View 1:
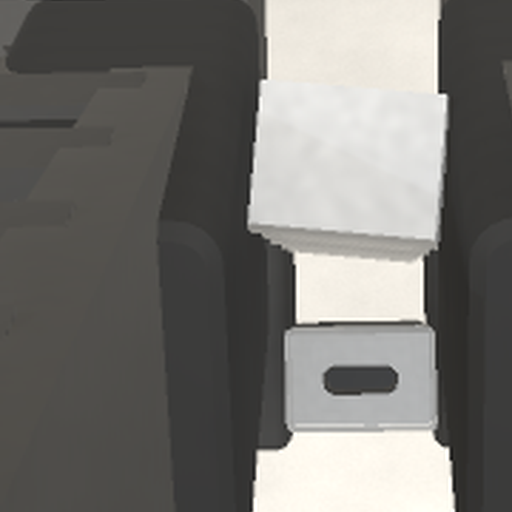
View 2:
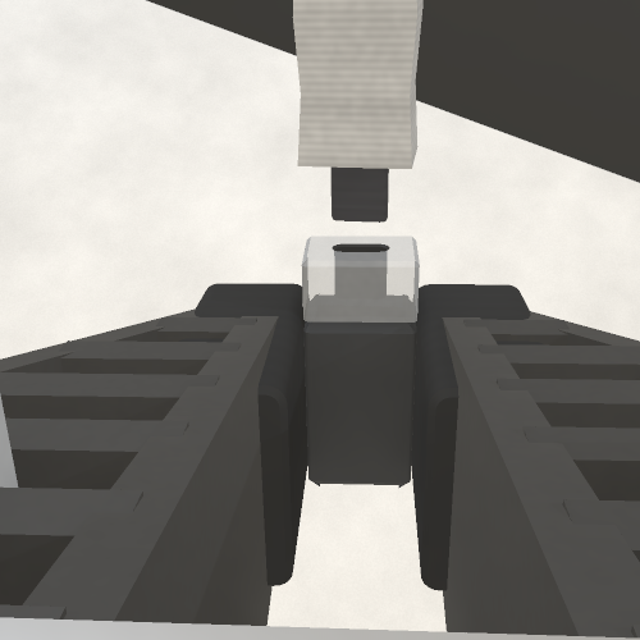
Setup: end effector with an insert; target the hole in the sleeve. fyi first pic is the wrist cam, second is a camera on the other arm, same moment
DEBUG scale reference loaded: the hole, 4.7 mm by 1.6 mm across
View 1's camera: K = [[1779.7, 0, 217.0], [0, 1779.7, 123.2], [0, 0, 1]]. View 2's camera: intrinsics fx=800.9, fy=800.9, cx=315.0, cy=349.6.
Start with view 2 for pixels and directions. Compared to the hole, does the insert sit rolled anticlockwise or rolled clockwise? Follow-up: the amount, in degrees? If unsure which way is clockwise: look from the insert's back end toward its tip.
6 degrees clockwise
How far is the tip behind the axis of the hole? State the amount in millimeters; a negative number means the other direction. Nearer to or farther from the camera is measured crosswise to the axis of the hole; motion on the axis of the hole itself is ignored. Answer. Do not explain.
-10.9
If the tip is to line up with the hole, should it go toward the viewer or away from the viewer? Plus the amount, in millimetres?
10.9 mm away
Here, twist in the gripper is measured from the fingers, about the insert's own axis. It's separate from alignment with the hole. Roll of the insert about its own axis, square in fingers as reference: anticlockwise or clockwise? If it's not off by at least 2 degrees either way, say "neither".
clockwise
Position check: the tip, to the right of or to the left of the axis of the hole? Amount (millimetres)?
0.1 mm left
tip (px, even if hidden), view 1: x=355, y=211
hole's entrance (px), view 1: x=360, y=379
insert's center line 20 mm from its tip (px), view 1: x=353, y=195
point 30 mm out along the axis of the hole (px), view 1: x=358, y=410
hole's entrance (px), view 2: x=360, y=247
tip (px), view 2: x=359, y=219
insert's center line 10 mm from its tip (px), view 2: x=360, y=74
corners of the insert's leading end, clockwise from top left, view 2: x=333, y=216, x=387, y=218, x=386, y=222, x=330, y=220
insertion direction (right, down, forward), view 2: [0.02, 0.88, 0.47]
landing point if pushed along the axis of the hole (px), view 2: x=359, y=299
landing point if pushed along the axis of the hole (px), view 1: x=356, y=215
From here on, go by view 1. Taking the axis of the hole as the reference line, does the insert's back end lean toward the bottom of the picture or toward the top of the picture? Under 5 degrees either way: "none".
none
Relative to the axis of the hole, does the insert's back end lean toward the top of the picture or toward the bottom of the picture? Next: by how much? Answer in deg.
0 degrees
